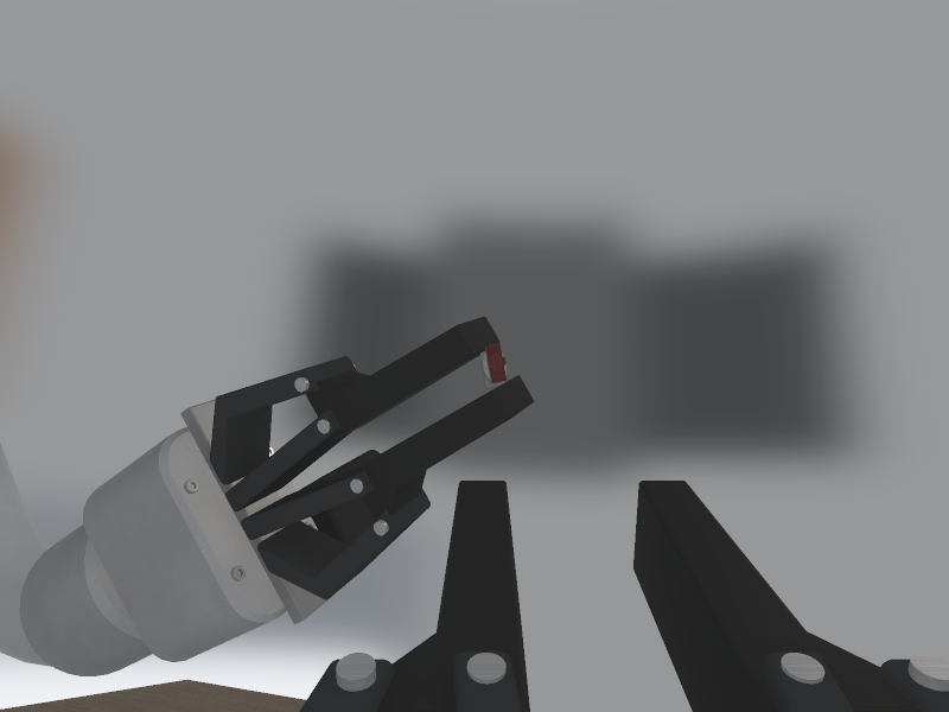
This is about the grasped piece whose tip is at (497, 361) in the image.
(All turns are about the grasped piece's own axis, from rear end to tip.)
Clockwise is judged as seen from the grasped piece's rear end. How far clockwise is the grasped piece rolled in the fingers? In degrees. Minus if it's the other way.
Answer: -19
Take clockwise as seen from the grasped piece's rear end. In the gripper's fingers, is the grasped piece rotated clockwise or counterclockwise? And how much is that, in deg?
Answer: 19° counterclockwise
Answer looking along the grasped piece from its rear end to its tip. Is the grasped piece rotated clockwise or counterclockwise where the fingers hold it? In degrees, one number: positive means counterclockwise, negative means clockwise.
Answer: 19
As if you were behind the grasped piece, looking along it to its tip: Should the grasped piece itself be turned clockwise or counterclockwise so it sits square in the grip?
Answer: clockwise
